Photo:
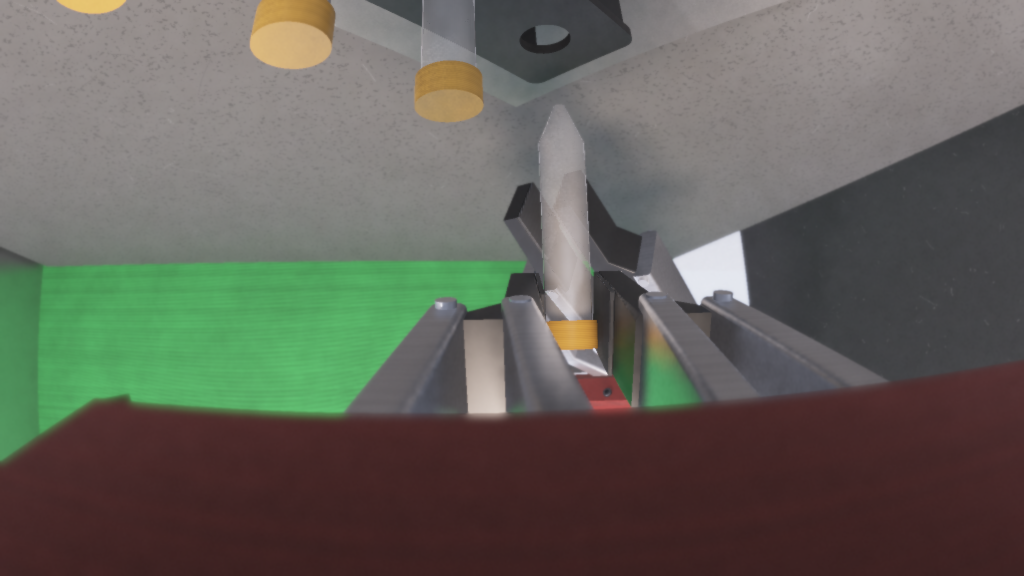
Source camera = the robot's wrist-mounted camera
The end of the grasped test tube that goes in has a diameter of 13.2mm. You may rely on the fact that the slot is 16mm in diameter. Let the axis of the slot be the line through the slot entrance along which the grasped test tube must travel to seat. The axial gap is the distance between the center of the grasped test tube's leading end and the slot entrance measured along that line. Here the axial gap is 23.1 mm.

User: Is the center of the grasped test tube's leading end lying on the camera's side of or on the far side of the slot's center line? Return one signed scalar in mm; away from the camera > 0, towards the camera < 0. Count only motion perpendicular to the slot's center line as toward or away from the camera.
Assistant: 2.8

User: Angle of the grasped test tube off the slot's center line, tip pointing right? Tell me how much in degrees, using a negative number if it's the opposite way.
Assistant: 2

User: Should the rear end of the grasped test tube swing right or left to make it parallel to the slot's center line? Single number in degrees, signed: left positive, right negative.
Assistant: -2

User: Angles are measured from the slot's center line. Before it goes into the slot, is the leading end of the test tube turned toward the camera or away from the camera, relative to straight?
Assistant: toward

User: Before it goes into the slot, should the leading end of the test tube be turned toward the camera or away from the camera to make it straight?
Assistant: away

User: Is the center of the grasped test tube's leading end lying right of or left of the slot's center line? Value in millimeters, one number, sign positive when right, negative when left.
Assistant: 2.2

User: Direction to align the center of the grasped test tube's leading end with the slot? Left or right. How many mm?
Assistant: Left, 2.2 mm
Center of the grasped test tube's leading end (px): (559, 106)
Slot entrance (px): (545, 39)
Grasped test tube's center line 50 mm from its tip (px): (566, 273)
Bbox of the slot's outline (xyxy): [519, 24, 570, 53]
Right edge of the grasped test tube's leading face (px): (564, 106)
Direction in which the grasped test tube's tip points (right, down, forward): [-0.03, -1.00, 0.08]
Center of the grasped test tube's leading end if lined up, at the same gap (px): (551, 102)
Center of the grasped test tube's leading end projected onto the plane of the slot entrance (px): (552, 44)
